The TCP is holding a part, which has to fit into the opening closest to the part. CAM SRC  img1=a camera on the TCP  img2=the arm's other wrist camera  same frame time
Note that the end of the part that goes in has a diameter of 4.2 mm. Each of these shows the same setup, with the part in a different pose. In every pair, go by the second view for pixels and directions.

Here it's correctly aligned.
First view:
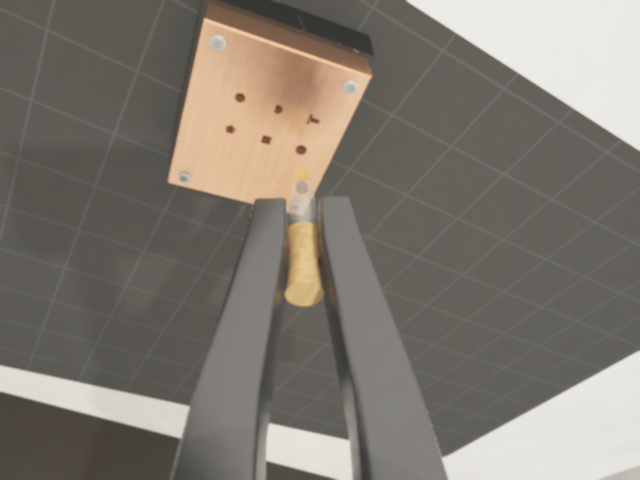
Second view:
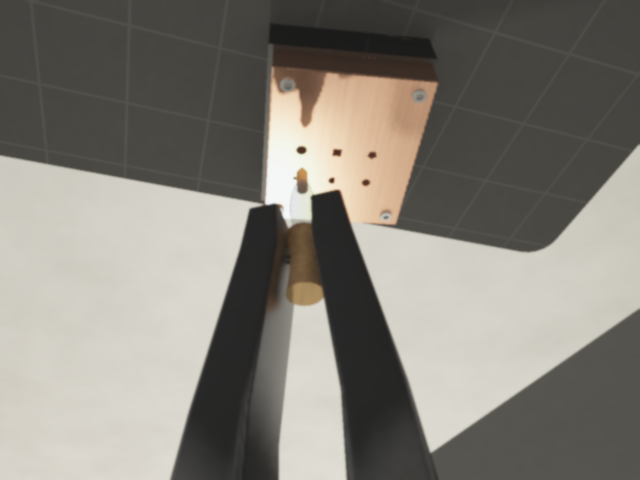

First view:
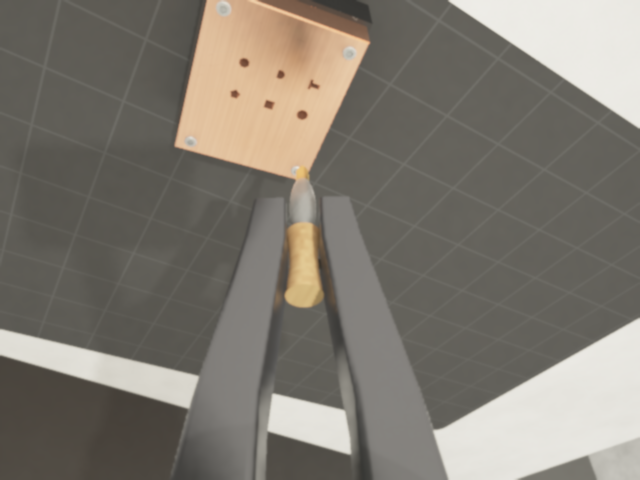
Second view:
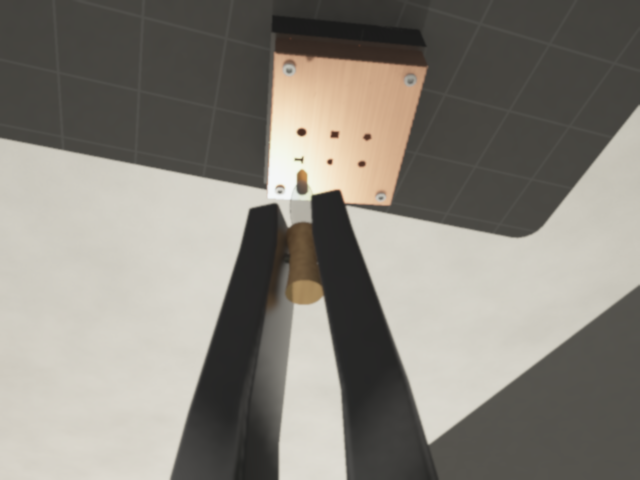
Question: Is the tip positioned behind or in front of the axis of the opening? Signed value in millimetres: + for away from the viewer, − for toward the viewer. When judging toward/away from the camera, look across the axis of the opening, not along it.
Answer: -2.6
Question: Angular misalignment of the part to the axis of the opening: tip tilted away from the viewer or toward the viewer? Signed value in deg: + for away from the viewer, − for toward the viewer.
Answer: 0
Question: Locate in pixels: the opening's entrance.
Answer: (301, 132)
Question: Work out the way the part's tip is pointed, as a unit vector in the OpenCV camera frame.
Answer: [-0.04, -0.70, 0.71]
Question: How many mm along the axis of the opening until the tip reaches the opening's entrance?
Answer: 28.7 mm
